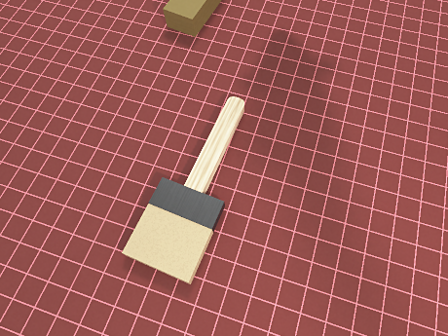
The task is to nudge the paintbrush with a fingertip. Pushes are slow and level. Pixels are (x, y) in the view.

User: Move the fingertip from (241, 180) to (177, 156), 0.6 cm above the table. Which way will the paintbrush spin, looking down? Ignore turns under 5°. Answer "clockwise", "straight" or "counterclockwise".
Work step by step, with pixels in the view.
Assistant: In the view, it goes mostly left.
The center of mass is at (191, 196).
The push's line passes above the center of mass.
Pushing left, above the center of mass, turns it counterclockwise.
Answer: counterclockwise
